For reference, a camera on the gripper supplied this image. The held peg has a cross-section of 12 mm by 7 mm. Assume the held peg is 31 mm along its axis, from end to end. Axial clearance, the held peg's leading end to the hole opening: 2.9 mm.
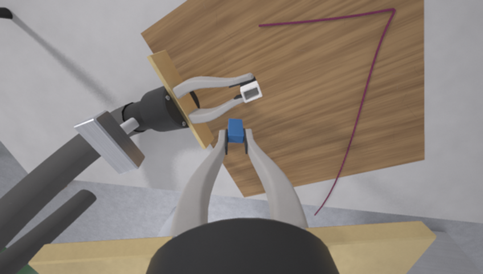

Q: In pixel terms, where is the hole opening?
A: [251, 93]
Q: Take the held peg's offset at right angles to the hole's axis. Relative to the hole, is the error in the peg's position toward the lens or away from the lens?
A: Away from the lens
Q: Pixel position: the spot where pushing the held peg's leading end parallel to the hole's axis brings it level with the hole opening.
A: [235, 120]
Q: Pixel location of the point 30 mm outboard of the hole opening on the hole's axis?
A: [254, 106]
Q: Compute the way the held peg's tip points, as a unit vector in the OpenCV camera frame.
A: [-0.05, -0.48, 0.88]
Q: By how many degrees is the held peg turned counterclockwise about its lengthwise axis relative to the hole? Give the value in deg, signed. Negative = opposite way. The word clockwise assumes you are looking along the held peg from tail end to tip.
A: -27
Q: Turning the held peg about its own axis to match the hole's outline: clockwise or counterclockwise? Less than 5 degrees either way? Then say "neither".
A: counterclockwise
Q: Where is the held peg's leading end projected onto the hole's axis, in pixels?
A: [251, 94]
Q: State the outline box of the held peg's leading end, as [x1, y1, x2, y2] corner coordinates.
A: [228, 118, 241, 125]
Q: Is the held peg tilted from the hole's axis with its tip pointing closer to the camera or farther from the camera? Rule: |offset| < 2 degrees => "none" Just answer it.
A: none
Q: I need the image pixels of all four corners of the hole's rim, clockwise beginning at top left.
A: [243, 92], [257, 87], [259, 95], [246, 100]
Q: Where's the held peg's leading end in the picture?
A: [235, 122]
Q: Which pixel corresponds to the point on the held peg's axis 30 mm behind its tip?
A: [235, 138]
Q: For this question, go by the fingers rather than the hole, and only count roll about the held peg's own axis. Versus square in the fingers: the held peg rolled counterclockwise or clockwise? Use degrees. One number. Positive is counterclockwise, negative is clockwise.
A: -7
